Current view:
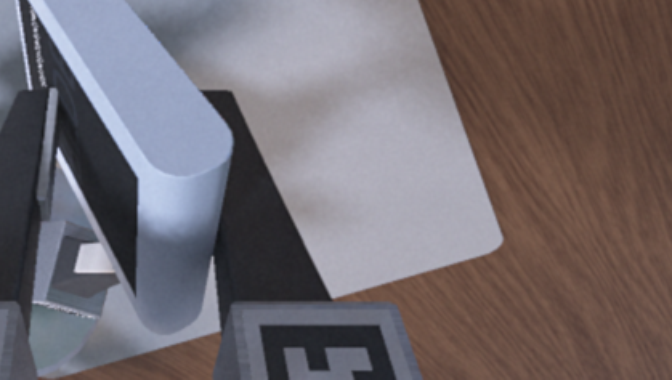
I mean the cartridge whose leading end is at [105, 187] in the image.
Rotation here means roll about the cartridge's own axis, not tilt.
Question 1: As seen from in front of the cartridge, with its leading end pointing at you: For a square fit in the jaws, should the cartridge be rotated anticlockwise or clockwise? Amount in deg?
Anticlockwise, 27.5°
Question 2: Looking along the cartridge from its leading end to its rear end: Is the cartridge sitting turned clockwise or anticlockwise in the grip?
Clockwise
